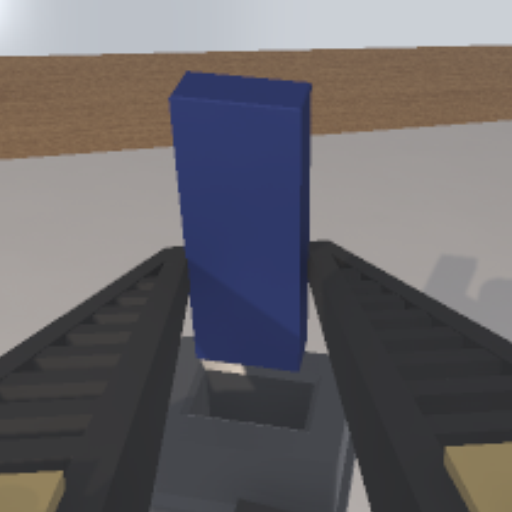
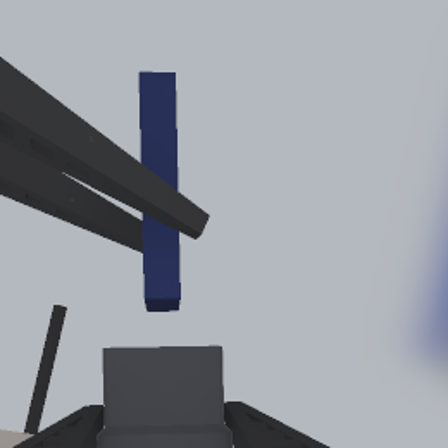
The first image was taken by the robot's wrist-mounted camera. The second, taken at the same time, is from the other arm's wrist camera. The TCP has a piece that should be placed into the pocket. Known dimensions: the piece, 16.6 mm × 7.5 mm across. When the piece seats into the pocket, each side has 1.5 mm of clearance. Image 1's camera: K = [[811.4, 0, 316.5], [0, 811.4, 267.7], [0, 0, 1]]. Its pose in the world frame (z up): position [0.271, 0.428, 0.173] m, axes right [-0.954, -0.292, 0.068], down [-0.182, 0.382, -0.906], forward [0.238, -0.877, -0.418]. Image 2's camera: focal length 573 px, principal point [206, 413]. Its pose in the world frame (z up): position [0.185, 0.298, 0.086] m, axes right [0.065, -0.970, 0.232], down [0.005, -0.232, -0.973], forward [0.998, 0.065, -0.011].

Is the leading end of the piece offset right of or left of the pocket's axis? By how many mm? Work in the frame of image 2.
0.2 mm right

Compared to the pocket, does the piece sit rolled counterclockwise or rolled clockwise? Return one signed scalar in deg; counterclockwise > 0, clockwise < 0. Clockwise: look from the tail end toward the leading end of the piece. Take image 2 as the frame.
0

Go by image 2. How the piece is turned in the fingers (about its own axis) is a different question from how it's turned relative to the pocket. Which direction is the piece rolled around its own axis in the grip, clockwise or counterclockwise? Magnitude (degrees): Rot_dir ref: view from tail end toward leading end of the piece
15° clockwise
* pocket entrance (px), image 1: [252, 394]
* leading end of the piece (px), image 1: [252, 349]
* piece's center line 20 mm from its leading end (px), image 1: [248, 252]
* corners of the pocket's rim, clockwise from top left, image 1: [204, 364], [314, 379], [304, 426], [187, 409]
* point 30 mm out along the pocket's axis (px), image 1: [245, 255]
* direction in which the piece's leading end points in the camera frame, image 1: [-0.02, 0.78, 0.63]
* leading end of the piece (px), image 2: [162, 305]
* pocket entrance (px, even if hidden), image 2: [163, 353]
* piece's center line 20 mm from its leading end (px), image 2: [160, 213]
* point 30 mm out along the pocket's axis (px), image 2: [159, 216]
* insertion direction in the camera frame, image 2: [0.02, 1.00, 0.02]
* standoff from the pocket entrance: 10.5 mm
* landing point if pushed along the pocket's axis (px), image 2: [163, 353]
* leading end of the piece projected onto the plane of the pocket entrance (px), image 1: [254, 393]
